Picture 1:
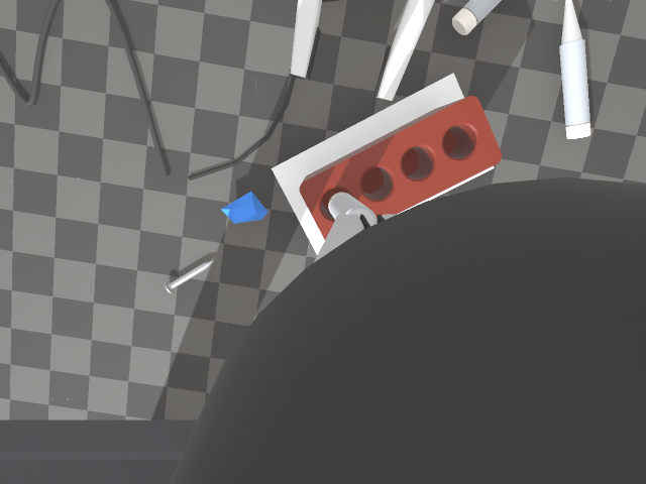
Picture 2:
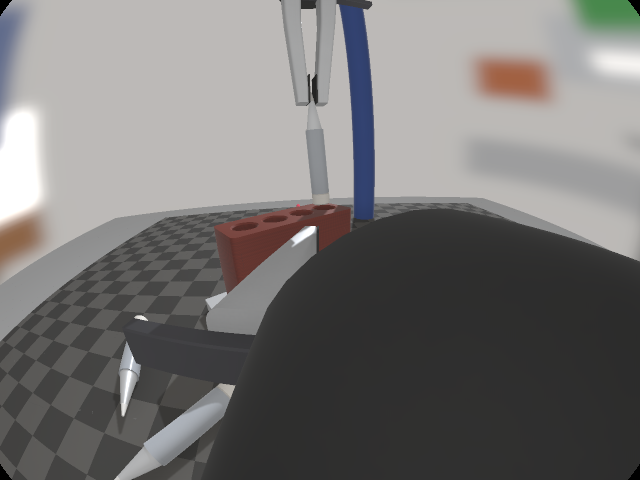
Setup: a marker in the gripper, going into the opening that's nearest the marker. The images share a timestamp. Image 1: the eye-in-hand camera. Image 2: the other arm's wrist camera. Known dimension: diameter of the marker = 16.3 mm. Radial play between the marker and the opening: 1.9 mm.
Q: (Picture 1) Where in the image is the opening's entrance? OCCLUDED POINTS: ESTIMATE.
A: [337, 204]

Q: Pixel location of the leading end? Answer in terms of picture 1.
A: [341, 205]

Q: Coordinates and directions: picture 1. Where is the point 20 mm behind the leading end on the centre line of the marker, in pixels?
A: [345, 209]

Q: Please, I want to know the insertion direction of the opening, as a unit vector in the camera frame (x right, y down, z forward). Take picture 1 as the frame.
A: [0.00, -0.20, 0.98]

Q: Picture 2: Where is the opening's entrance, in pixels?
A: [324, 207]

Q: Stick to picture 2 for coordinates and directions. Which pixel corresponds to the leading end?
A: [321, 203]

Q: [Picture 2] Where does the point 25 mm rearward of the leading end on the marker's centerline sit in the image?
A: [318, 177]

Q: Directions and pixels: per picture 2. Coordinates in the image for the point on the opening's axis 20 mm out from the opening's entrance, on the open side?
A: [323, 186]

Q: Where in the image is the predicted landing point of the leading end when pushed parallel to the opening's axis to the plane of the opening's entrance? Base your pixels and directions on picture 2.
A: [321, 207]

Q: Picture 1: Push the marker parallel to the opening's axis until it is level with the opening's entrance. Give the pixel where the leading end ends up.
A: [341, 204]

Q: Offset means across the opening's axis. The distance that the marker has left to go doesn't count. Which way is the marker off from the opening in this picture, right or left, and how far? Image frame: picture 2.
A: Left, 2.5 mm

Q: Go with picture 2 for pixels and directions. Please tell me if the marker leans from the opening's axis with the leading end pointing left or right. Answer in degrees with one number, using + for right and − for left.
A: 4

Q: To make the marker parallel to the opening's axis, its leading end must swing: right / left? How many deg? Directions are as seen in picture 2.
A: 4 degrees left

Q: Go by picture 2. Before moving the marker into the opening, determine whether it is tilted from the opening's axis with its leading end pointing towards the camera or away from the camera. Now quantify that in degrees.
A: 1 degree away
